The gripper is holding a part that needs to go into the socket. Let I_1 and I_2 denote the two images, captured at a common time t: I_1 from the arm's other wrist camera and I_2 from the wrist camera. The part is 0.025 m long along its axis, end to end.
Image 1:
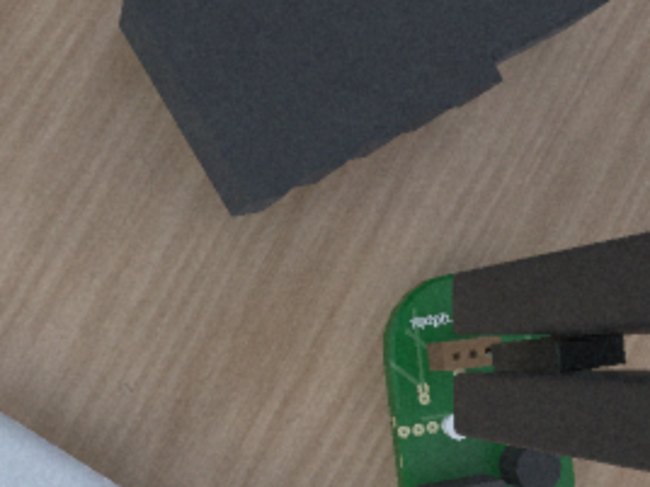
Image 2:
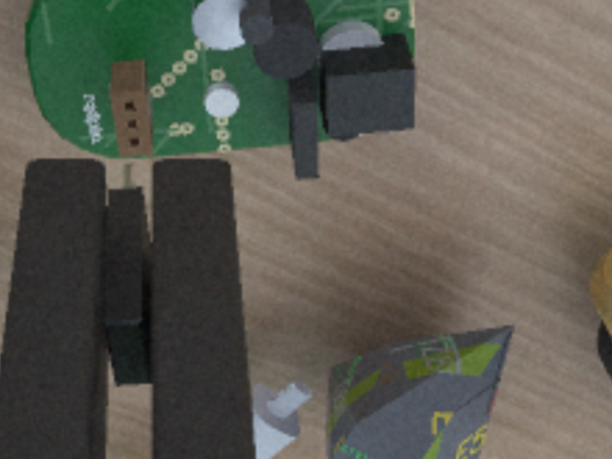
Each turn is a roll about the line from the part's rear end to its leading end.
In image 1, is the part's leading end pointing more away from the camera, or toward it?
Away

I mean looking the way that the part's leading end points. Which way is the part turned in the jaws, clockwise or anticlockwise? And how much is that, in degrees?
Anticlockwise, 6.4°
